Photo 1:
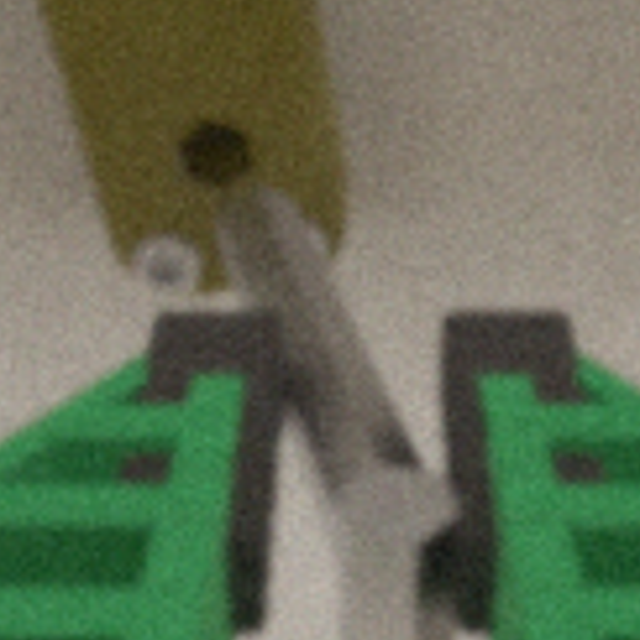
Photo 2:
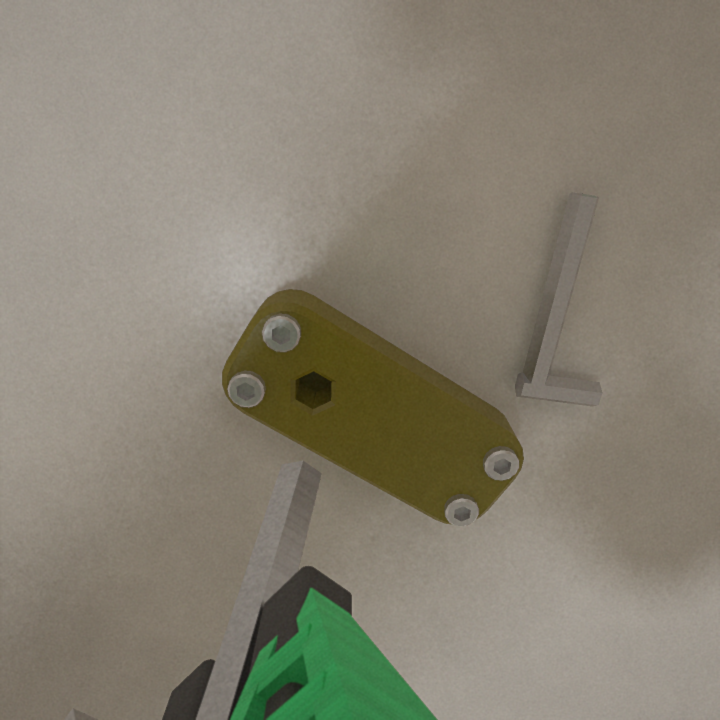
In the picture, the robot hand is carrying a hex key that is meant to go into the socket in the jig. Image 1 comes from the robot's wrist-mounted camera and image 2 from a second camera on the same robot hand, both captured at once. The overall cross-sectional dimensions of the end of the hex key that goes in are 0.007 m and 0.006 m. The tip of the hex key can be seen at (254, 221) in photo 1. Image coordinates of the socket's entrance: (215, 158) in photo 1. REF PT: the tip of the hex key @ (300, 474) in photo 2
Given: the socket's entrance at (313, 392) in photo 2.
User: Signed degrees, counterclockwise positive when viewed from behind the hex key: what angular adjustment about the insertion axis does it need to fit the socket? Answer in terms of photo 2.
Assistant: +9
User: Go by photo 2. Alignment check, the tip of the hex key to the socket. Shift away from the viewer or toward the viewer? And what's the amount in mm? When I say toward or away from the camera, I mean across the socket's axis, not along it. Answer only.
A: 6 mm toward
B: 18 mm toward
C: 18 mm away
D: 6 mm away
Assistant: A
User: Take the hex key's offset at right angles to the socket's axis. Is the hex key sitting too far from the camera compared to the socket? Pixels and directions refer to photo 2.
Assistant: Yes
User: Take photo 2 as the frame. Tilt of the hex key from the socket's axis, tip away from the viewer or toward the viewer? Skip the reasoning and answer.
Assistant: Toward
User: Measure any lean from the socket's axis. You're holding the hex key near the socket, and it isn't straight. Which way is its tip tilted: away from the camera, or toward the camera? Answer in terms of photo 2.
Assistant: toward
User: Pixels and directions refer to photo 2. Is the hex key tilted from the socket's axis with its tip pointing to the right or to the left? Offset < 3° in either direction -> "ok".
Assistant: Right
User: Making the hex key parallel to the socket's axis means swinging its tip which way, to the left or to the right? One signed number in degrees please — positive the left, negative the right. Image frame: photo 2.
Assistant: 4
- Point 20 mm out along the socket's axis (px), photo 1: (193, 275)
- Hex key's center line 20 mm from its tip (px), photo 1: (310, 349)
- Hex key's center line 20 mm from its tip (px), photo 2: (265, 595)
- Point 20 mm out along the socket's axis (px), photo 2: (301, 449)
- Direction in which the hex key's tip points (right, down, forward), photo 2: [0.12, -0.55, 0.83]
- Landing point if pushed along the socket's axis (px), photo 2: (310, 422)
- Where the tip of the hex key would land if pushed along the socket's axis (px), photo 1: (267, 124)
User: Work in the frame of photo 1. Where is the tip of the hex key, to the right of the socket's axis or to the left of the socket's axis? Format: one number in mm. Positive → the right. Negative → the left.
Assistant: 4
